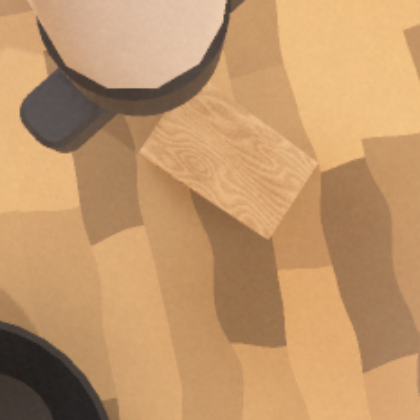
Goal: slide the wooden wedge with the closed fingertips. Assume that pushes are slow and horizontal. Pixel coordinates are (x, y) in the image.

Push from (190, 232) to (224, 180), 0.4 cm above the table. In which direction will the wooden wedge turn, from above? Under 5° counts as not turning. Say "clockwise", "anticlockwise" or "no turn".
anticlockwise

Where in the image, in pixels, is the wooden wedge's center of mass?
(213, 147)

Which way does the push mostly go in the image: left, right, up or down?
up
